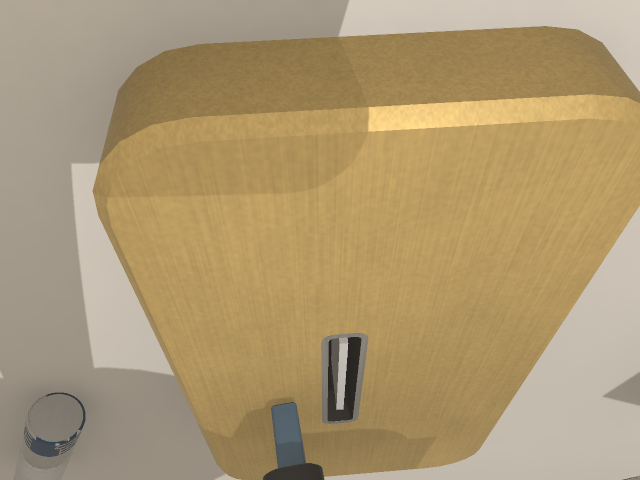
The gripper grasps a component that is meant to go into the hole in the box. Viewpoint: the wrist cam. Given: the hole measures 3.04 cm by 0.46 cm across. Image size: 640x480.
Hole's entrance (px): [342, 384]
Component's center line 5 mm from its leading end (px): [294, 469]
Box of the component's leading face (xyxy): [270, 400, 307, 474]
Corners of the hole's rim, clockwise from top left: [328, 338], [361, 336], [352, 419], [327, 421]
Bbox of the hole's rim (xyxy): [327, 336, 361, 421]
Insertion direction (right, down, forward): [-0.08, -0.77, 0.63]
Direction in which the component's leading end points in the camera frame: [-0.16, -0.71, 0.68]
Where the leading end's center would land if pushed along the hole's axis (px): [290, 429]
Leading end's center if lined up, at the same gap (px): [343, 398]
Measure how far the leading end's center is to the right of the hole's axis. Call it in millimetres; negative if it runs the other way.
-9
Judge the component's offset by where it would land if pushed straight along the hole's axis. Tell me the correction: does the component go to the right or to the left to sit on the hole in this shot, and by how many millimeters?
To the right, 9 millimeters
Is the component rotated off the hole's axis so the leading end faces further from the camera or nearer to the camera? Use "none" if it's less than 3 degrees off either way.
Further
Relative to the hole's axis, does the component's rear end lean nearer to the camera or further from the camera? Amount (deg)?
4 degrees nearer
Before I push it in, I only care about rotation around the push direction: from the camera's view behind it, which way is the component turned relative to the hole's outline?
Counterclockwise
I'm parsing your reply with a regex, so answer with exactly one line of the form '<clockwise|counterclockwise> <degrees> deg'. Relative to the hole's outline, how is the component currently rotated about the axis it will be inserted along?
counterclockwise 2 deg
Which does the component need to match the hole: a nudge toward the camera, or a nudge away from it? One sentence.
It needs a nudge toward the camera.
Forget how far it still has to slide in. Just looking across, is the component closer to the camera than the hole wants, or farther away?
farther away
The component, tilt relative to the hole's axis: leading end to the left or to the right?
Left
